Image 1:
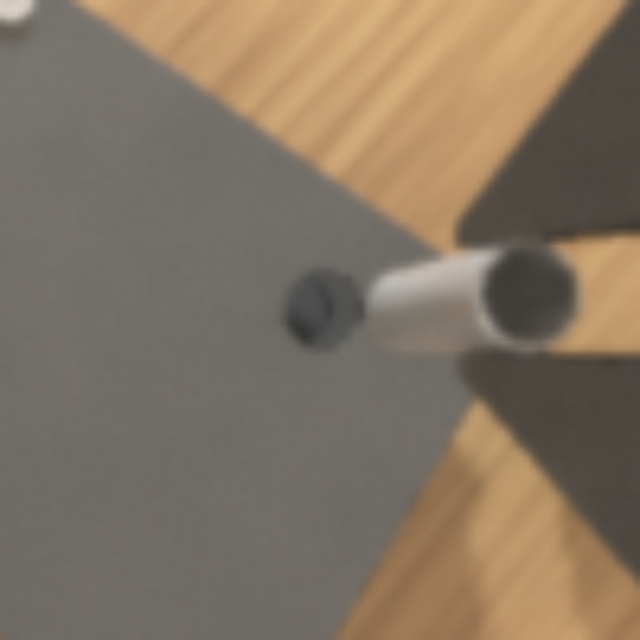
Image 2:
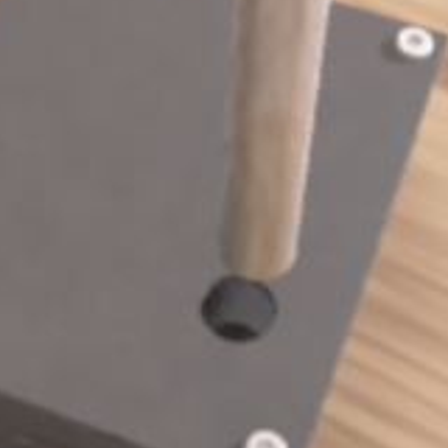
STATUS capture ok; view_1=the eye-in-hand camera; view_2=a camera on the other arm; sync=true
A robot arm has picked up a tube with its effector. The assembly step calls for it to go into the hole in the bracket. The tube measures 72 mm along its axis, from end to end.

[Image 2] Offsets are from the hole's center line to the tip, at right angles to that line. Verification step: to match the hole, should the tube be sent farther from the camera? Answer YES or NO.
YES
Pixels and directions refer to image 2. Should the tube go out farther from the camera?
Yes
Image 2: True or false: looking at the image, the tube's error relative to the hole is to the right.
True
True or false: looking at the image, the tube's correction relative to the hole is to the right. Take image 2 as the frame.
False
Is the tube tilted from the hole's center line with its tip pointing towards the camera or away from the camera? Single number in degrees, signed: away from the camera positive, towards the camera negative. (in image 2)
-9
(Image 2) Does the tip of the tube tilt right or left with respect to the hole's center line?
right
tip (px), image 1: x=405, y=311
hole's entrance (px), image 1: x=324, y=310
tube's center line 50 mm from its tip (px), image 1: x=481, y=301
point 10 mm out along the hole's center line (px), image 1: x=344, y=310
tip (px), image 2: x=256, y=250
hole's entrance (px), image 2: x=238, y=307
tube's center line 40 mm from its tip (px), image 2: x=279, y=27
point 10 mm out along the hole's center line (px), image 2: x=243, y=276
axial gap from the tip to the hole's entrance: 24.4 mm
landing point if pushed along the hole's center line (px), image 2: x=242, y=330
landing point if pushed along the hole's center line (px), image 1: x=350, y=312
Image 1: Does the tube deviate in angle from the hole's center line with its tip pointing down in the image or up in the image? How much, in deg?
down, 1°
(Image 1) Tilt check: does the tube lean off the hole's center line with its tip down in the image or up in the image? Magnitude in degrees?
down, 1°
